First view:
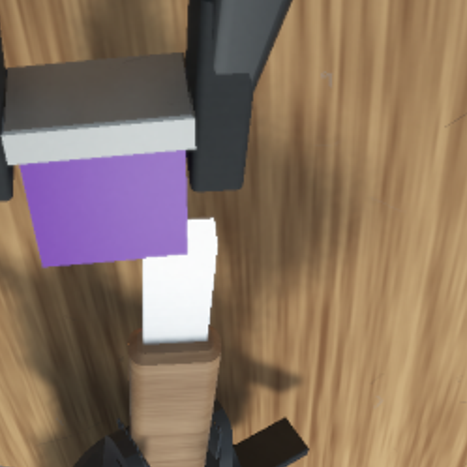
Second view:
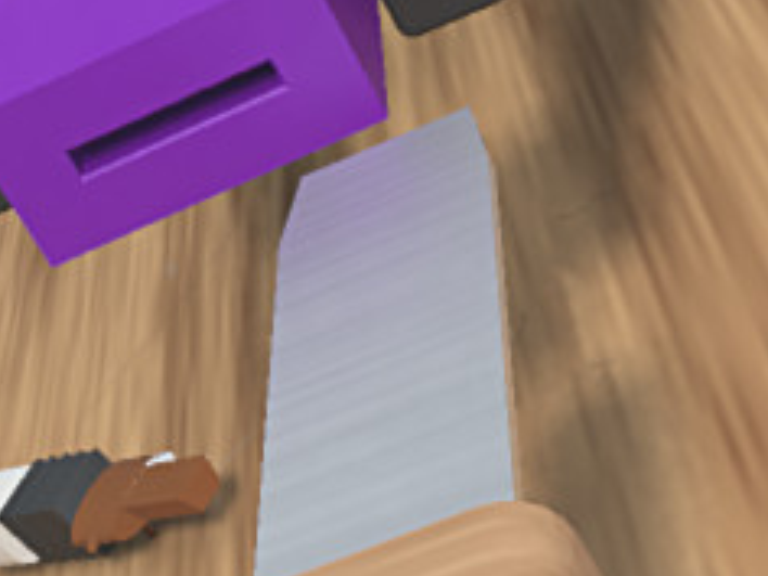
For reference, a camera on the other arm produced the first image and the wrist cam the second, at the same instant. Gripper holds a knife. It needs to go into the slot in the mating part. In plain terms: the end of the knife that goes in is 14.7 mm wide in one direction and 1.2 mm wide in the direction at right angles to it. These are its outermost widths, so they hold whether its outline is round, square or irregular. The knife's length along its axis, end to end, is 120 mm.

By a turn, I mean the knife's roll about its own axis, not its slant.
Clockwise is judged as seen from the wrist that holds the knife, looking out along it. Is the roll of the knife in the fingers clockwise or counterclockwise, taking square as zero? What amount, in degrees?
26° counterclockwise

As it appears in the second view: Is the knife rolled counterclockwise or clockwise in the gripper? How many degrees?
26° counterclockwise

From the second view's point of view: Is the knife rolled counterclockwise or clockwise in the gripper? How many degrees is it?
26° counterclockwise
